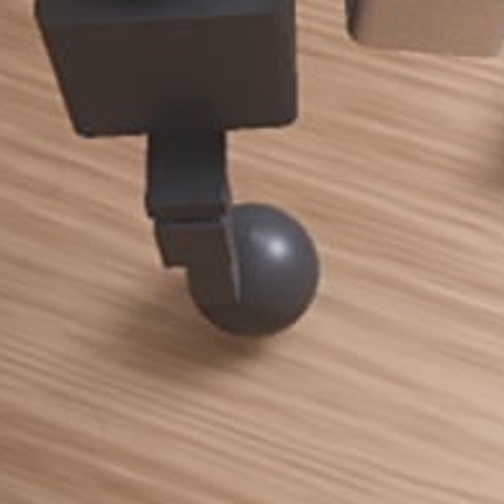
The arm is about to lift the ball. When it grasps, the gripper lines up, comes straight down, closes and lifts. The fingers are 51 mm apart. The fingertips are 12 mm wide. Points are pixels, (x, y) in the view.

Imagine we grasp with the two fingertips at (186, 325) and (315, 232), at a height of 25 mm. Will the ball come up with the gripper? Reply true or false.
true
